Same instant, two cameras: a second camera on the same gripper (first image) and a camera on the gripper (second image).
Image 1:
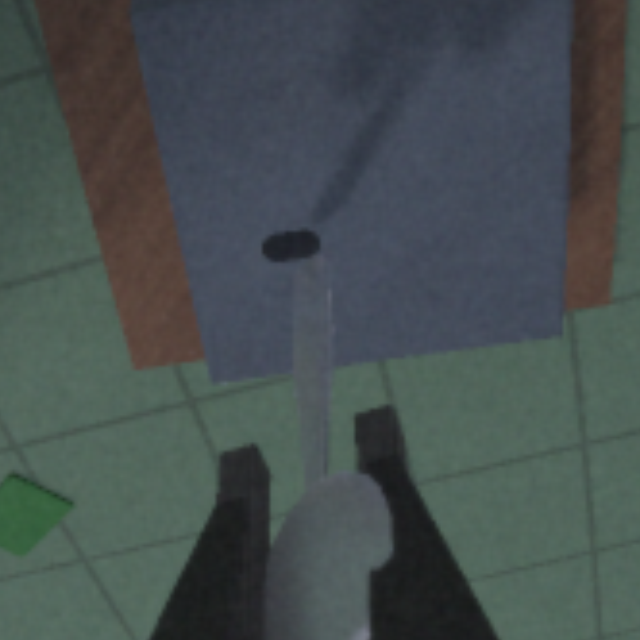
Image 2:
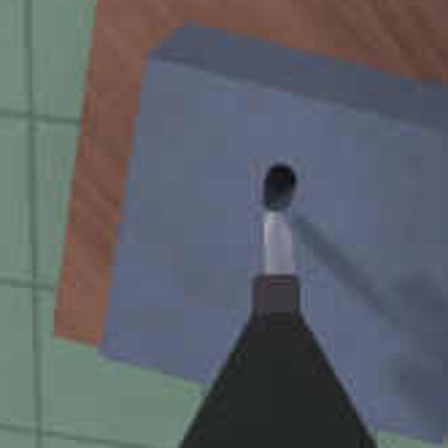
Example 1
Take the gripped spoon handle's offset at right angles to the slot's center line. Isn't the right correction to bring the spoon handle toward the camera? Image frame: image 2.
Yes

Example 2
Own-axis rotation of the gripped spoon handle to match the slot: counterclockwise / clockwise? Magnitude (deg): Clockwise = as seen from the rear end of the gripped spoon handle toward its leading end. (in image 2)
Clockwise, 41 deg

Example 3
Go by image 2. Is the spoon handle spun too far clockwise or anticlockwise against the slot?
anticlockwise

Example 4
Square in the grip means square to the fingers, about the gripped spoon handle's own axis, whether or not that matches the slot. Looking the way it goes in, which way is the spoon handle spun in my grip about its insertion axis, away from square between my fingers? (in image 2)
Counterclockwise

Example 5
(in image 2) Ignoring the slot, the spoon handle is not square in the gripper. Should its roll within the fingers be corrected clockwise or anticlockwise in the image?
Clockwise

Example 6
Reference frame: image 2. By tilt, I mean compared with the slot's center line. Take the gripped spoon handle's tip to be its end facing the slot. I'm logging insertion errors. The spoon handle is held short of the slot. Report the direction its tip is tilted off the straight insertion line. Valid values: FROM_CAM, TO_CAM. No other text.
FROM_CAM

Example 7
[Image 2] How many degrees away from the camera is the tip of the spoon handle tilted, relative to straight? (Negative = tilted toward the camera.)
4°

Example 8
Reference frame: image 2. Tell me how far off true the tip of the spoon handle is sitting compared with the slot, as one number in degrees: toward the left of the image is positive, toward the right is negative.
8°
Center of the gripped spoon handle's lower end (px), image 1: (310,263)
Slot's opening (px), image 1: (291,246)
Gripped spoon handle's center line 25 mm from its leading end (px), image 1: (312,327)
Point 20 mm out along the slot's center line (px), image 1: (299,303)
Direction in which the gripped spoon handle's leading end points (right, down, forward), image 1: [0.00, -0.62, 0.78]
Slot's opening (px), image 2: (278,188)
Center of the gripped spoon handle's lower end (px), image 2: (278,222)
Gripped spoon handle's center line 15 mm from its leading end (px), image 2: (279,249)
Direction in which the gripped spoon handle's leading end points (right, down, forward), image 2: [-0.04, -0.35, 0.93]
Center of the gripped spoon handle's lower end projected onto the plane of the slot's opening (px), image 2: (285,204)
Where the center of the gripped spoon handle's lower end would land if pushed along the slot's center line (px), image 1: (306,235)
